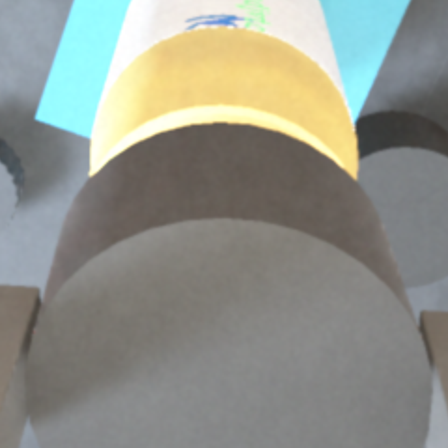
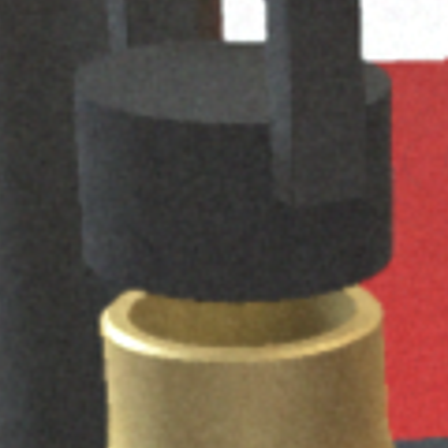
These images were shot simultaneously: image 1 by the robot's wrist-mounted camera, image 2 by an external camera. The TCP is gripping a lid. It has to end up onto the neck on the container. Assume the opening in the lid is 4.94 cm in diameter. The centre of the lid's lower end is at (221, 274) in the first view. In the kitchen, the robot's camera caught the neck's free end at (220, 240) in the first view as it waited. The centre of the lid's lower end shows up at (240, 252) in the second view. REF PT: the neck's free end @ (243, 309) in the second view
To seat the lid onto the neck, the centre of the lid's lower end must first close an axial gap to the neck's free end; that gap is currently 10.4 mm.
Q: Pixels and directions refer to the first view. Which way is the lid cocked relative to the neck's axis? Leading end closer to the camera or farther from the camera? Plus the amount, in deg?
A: Farther, 1.0°
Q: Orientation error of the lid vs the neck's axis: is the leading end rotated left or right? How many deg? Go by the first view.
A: Left, 1.5°
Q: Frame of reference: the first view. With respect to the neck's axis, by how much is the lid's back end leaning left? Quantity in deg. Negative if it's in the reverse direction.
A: -1.5
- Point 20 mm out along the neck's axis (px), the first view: (219, 309)
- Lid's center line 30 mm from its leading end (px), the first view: (224, 396)
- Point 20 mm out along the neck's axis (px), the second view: (236, 199)
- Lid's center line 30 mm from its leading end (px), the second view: (234, 83)
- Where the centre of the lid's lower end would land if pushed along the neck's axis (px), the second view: (243, 309)
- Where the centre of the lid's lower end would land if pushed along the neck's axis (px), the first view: (221, 240)
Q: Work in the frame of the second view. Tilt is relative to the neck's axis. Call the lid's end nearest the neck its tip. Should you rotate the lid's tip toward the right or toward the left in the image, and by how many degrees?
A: Toward the right, 1.5°
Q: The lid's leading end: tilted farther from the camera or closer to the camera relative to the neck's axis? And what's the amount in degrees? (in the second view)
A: Farther, 0.9°
